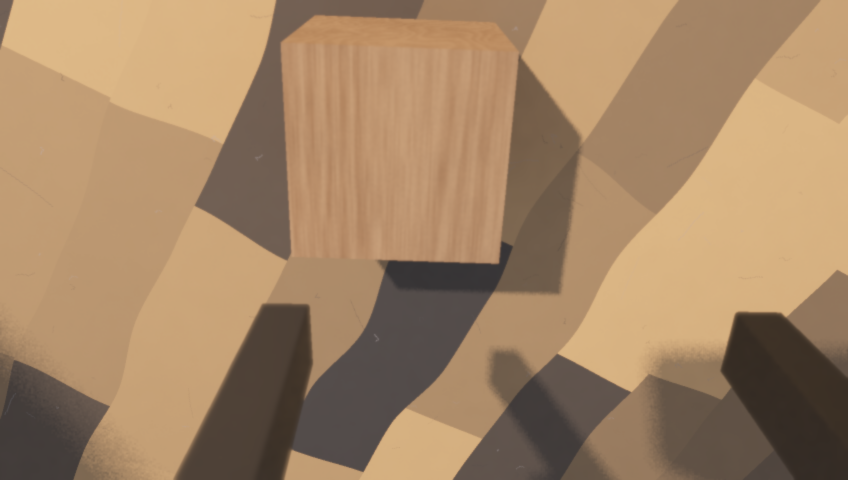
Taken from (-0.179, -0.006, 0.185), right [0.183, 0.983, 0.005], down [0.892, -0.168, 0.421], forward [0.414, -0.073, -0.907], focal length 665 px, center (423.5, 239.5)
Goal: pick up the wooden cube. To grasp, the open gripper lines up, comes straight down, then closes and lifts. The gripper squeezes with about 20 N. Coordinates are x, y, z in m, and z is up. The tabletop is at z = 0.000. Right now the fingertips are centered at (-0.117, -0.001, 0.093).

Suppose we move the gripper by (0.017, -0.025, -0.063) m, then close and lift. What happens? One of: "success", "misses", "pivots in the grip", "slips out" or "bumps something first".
misses
